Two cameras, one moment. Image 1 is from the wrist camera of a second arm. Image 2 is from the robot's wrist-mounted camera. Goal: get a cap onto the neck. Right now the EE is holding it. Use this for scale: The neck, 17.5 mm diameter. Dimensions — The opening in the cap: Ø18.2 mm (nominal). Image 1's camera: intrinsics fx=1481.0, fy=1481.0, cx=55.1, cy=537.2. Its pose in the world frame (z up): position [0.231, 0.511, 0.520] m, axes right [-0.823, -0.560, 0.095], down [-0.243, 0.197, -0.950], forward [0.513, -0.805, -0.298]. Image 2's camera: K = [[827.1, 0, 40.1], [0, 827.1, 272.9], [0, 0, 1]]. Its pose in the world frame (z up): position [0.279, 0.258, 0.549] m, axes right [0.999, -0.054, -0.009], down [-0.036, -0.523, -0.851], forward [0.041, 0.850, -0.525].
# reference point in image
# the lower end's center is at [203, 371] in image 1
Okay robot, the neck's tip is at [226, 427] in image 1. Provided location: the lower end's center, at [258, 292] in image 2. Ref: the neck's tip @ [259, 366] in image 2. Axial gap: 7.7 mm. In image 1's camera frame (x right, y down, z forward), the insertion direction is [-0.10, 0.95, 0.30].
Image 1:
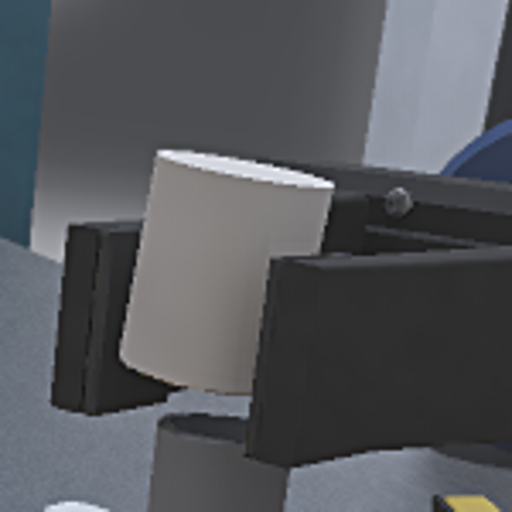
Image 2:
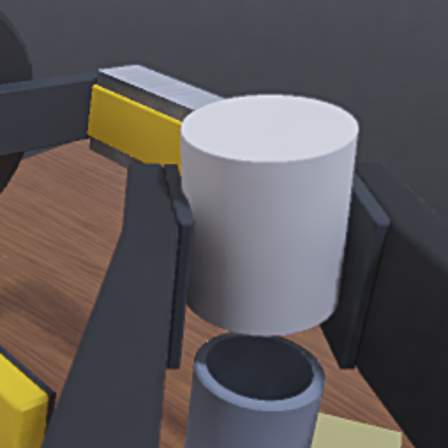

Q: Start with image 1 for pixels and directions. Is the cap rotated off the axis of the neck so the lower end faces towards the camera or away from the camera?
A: away
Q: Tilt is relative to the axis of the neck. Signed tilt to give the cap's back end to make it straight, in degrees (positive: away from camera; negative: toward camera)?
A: +2.2°
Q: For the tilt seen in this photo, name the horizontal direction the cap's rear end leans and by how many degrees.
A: Right, 4.4°
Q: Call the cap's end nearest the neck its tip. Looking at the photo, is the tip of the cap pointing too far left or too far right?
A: It's pointing too far left.
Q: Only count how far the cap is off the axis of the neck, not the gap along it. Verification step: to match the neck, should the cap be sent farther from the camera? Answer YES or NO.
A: YES
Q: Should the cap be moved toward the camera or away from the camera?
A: away from the camera
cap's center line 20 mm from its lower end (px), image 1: [237, 207]
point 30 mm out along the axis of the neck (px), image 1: [258, 185]
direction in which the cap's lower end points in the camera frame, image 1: [-0.17, 0.93, 0.34]
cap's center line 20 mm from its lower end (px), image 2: [265, 159]
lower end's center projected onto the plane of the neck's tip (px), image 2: [251, 337]
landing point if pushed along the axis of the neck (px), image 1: [195, 433]
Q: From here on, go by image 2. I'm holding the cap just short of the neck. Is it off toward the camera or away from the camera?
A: It's off away from the camera.
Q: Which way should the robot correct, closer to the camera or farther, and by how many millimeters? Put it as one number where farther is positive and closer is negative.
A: -6.5 mm
